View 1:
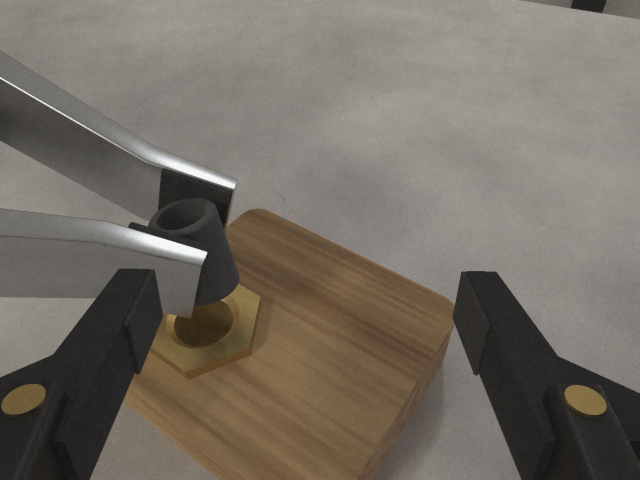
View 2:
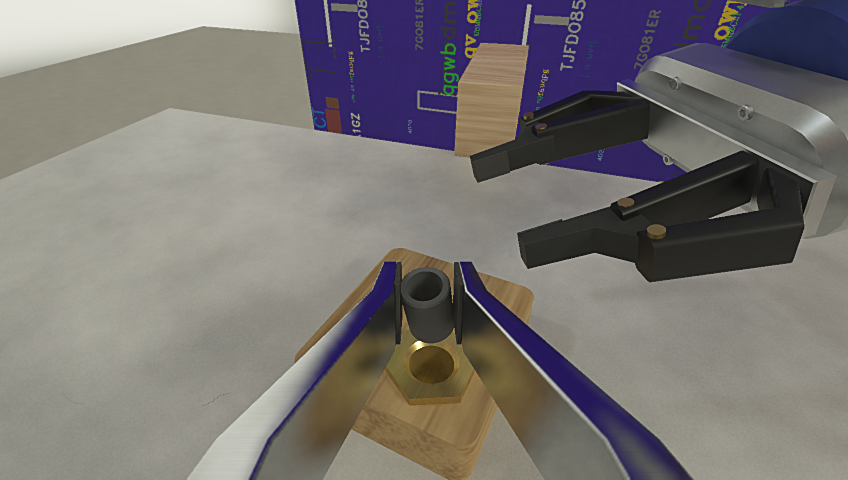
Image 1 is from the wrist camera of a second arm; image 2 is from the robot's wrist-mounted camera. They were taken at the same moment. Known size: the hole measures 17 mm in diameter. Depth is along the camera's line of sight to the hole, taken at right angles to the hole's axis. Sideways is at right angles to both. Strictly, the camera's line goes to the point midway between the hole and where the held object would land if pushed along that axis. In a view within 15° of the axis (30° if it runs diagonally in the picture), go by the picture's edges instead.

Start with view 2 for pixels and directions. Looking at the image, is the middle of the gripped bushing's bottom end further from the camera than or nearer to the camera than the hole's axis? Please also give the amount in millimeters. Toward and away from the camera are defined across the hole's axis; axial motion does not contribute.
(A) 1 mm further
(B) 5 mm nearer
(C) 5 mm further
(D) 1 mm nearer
C
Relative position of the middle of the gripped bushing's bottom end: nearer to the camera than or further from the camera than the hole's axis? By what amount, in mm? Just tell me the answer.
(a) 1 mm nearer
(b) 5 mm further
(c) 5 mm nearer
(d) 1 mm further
b
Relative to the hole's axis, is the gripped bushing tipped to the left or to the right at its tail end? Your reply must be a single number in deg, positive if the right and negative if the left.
-6.9
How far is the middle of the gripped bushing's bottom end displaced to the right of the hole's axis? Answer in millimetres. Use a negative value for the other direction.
0
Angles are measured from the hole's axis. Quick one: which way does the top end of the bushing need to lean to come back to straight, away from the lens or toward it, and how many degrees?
Away from the lens, 10.4°
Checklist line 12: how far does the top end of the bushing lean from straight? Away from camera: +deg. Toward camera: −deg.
-10.4°
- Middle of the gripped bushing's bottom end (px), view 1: (208, 283)
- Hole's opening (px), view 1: (202, 317)
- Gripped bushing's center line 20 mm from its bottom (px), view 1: (184, 221)
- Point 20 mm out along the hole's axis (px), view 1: (188, 271)
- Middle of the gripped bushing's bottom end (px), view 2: (431, 322)
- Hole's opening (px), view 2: (431, 360)
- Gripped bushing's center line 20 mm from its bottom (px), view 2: (425, 289)
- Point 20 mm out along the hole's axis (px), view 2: (432, 323)
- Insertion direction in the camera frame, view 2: [0.00, 0.80, 0.60]
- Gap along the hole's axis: 16 mm
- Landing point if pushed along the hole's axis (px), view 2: (431, 350)
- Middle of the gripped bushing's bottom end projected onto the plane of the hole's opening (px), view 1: (218, 318)
